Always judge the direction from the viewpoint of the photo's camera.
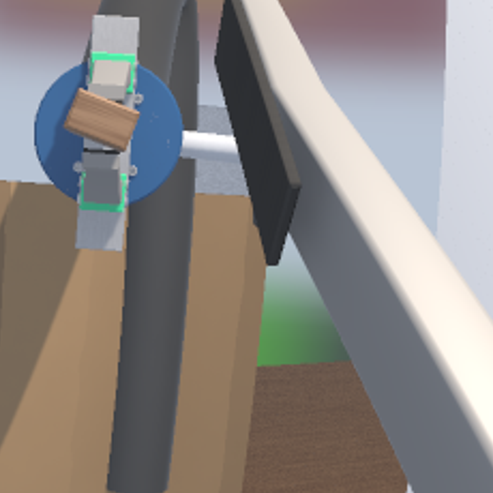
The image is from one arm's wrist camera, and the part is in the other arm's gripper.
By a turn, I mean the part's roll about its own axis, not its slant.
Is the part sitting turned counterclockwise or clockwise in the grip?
clockwise
